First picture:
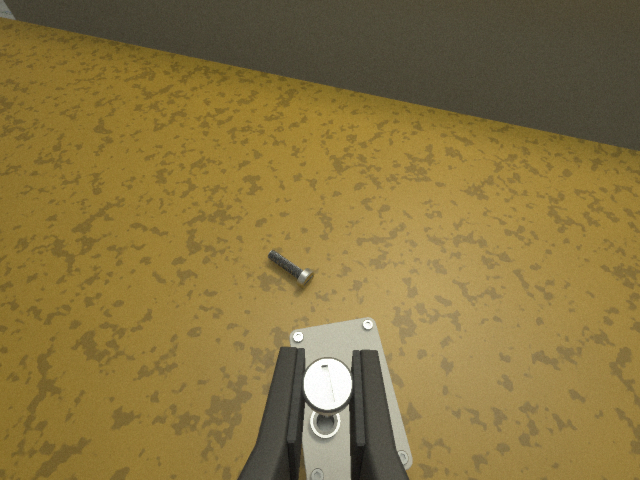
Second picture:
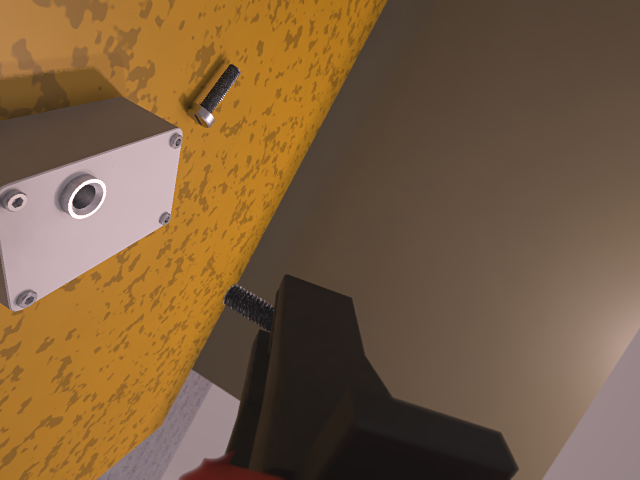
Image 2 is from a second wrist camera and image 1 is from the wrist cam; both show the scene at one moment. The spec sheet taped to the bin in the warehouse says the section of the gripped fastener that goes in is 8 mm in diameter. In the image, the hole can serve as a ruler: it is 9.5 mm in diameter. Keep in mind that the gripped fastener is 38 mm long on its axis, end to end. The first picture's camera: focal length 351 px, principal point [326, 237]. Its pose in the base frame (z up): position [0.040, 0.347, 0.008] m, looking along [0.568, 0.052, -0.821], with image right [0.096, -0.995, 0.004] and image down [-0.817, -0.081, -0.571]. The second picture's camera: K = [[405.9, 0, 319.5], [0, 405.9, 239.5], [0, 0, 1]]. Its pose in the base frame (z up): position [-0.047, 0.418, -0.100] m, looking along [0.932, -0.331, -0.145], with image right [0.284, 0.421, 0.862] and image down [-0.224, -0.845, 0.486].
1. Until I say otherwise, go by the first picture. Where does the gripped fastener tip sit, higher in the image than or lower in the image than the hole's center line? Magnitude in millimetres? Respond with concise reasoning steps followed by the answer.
Tip at [327, 406], hole at [325, 420]
Gap along the axis ≈ 61.4 mm
Pushed straight in, it lands at [326, 427]
Its miss has a component of 6.3 px toward the bottom of the picture
Scale that way ≈ 2.17 px/mm
Offset = 6.3 / 2.17 = 2.9 mm
So: lower, 2.9 mm

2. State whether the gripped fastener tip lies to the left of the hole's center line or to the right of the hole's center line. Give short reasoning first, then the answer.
Tip at [327, 406], hole at [325, 420]
Gap along the axis ≈ 61.4 mm
Pushed straight in, it lands at [326, 427]
Its miss has a component of 1.5 px to the right
Scale that way ≈ 1.93 px/mm
Offset = 1.5 / 1.93 = 0.8 mm
So: right
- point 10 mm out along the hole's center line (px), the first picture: [325, 417]
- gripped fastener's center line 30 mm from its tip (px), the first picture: [327, 389]
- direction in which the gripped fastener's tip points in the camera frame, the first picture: [0.00, 0.57, 0.82]
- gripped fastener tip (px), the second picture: [229, 293]
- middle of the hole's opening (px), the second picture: [88, 199]
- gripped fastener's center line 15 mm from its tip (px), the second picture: [268, 317]
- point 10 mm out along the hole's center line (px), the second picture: [110, 212]
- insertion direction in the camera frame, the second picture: [-0.86, -0.49, 0.15]
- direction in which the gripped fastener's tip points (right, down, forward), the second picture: [-0.86, -0.48, 0.15]
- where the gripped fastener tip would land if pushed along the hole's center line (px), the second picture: [80, 202]

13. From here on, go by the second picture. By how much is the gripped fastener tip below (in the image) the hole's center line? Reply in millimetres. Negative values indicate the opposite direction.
2.4

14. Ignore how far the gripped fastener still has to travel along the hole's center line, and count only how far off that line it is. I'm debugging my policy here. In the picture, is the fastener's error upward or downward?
Downward
